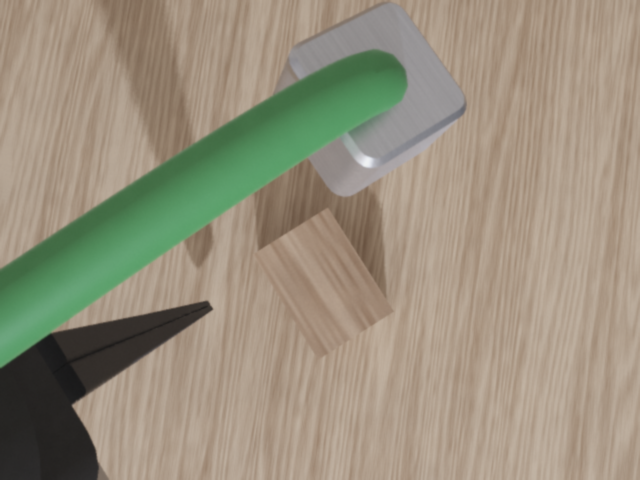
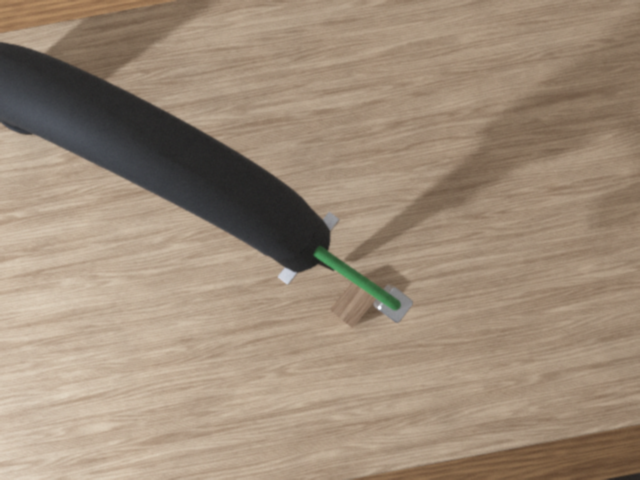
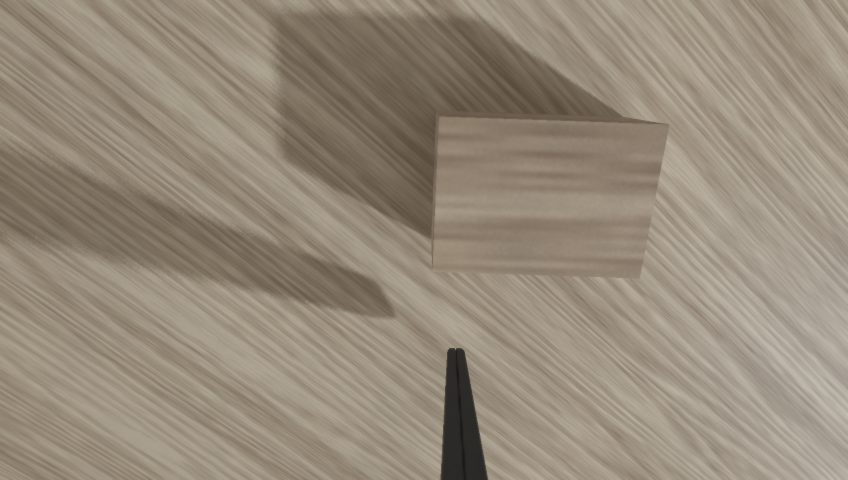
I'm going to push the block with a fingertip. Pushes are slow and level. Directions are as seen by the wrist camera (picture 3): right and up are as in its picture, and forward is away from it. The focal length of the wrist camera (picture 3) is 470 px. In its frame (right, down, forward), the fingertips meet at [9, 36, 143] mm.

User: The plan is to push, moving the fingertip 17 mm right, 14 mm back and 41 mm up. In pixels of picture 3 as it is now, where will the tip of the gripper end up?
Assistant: [521, 222]

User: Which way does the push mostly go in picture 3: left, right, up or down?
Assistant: up

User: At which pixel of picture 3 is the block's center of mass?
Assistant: [533, 190]

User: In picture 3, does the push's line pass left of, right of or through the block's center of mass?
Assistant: Through it

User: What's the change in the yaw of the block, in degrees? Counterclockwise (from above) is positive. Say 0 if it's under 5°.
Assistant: 0

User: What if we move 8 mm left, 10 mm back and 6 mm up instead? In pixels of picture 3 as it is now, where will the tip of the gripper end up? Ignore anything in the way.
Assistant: [428, 344]

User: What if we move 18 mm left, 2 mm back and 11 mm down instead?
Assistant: [395, 395]
